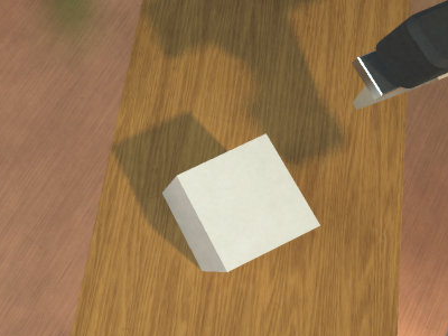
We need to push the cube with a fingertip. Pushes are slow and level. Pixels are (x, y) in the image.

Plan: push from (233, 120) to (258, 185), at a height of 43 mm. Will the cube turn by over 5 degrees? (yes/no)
yes
